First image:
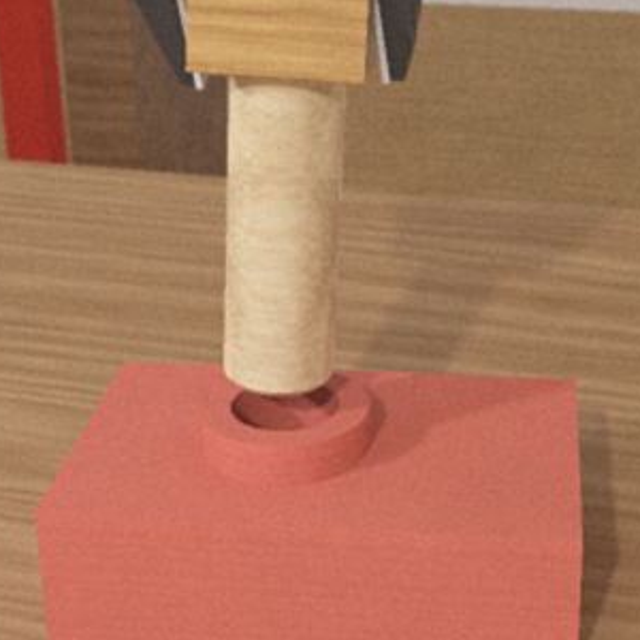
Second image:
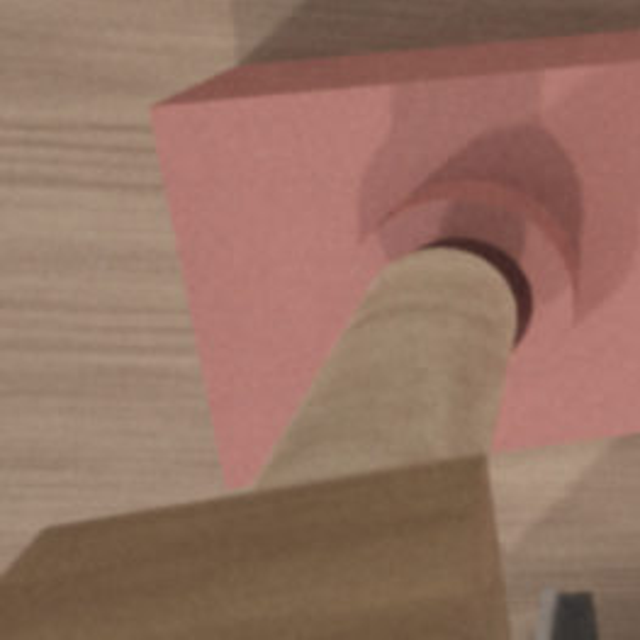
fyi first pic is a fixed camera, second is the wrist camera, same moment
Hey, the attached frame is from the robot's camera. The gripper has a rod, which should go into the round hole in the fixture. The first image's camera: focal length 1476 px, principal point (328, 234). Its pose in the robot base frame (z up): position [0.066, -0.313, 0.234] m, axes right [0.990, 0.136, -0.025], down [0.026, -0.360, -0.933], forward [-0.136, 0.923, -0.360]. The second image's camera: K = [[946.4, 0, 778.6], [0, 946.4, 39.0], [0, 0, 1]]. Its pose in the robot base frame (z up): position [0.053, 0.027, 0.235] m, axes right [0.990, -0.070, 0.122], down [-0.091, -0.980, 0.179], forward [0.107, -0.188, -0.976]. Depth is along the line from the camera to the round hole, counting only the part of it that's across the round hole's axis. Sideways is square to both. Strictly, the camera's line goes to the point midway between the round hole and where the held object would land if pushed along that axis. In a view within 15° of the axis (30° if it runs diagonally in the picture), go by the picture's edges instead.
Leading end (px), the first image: (278, 375)
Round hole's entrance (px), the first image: (284, 404)
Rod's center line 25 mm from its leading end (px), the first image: (281, 264)
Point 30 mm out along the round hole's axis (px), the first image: (279, 273)
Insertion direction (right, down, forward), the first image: [0.02, 0.93, 0.36]
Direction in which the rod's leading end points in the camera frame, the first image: [-0.04, 0.94, 0.34]
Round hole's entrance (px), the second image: (459, 305)
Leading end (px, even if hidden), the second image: (440, 315)
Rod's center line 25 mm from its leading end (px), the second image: (408, 399)
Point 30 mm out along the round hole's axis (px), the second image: (411, 410)
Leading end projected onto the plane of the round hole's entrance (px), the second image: (449, 298)
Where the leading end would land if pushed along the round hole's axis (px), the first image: (279, 401)
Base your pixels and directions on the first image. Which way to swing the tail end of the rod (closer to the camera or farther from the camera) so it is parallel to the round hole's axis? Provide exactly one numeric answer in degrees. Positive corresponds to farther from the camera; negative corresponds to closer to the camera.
-1
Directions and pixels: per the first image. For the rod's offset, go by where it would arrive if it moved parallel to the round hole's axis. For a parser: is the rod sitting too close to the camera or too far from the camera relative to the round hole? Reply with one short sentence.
It is too far from the camera.
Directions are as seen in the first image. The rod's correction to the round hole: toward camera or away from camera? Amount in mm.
Toward camera, 1.7 mm.
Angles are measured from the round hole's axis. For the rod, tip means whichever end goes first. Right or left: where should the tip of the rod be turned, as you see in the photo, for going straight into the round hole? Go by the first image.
right
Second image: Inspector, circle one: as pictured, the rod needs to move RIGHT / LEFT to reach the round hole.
Right
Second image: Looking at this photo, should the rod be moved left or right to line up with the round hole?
It should be moved right.
